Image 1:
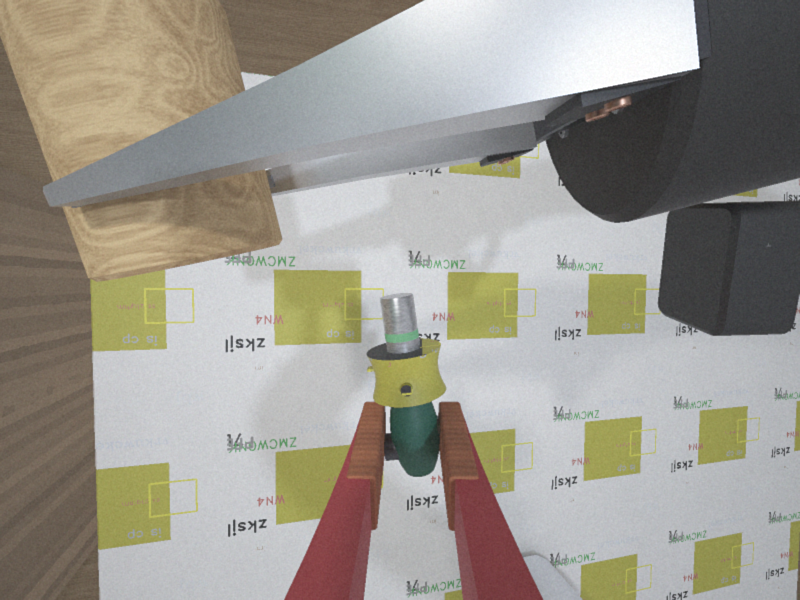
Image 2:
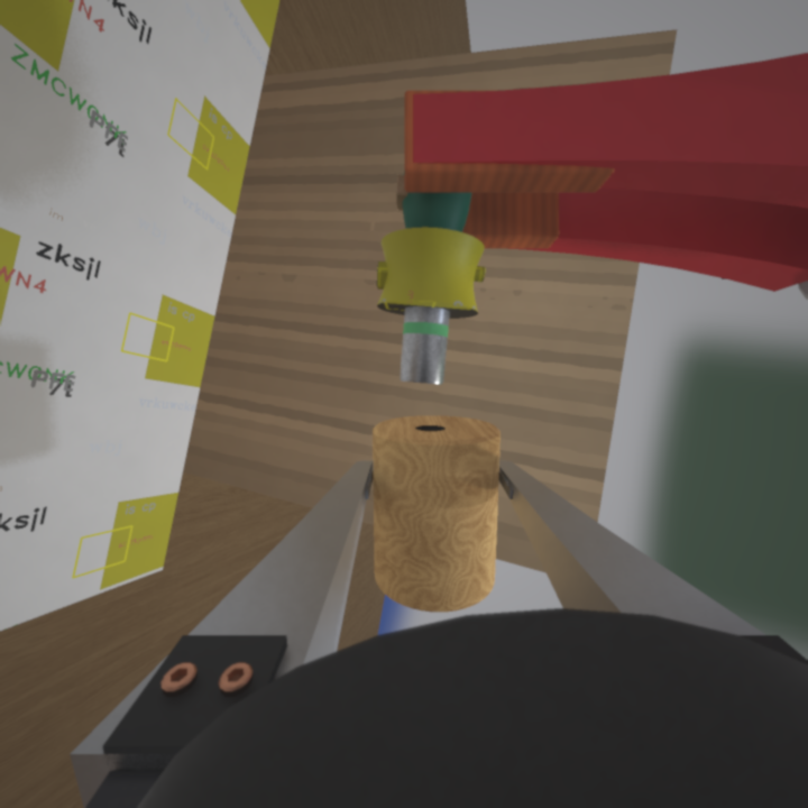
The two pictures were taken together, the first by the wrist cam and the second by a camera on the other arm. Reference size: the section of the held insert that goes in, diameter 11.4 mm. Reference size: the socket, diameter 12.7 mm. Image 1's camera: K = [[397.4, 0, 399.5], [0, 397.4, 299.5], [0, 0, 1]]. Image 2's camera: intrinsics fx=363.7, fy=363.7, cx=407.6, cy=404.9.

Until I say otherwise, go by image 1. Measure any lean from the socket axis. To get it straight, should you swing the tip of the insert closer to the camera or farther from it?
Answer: closer
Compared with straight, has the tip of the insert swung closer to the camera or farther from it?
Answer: farther
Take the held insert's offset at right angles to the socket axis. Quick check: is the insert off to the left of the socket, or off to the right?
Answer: It's off to the right.
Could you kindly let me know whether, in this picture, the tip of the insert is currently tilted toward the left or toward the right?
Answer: The tip is tilted toward the right.
